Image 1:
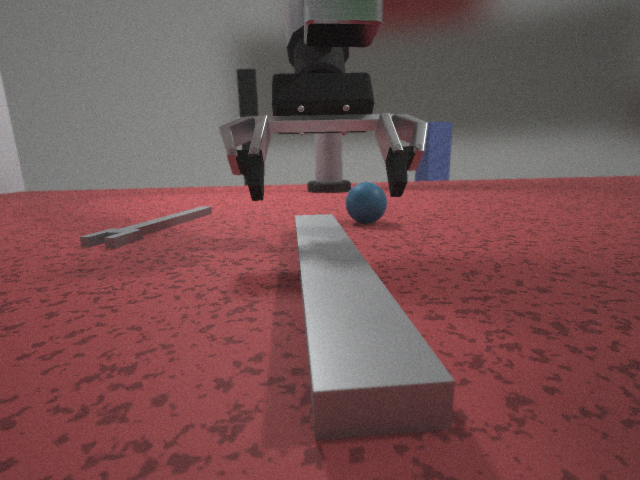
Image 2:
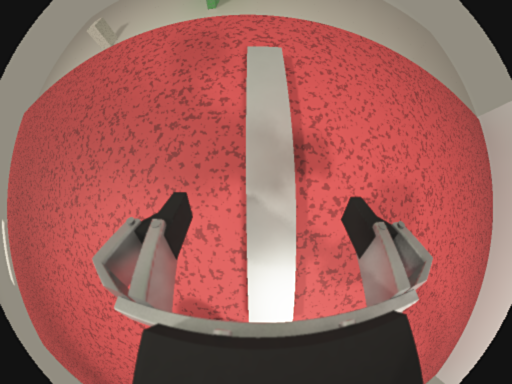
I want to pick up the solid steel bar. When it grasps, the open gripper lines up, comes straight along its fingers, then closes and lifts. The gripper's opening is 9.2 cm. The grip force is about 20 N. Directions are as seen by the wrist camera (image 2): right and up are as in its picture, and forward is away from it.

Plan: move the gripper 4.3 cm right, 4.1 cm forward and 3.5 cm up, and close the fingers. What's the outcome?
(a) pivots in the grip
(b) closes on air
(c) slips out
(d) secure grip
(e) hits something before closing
e

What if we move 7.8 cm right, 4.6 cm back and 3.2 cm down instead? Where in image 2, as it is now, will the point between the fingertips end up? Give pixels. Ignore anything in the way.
(427, 274)

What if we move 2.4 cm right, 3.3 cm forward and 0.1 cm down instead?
(299, 205)

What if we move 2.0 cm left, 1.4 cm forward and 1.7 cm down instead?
(237, 233)

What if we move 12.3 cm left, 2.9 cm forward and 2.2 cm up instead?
(126, 177)
